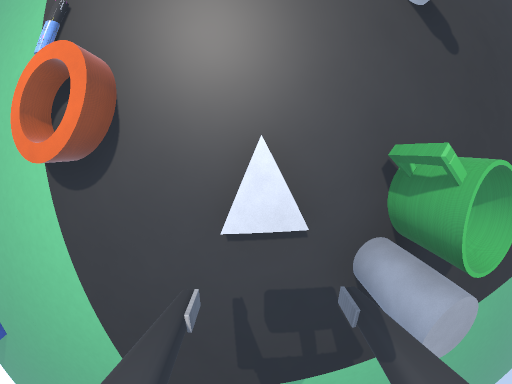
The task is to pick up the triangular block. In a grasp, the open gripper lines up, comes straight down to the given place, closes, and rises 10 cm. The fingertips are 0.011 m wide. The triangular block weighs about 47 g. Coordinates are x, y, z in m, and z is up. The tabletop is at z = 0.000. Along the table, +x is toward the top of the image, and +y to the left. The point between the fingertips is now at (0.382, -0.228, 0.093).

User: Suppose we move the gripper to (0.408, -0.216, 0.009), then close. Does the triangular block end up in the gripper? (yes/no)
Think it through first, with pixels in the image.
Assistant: Open fingertips: (203, 211) and (293, 212)
Their height above the table: 0.009 m
Way in: a finger hits the triangular block at (298, 209).
Answer: no

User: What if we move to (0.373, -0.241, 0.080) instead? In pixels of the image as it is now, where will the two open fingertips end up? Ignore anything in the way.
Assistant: (228, 298) and (350, 293)

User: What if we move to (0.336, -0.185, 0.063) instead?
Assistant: (158, 320) and (258, 327)

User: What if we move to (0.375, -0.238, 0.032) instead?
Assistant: (229, 261) and (325, 259)

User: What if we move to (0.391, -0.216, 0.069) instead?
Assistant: (187, 261) and (310, 262)
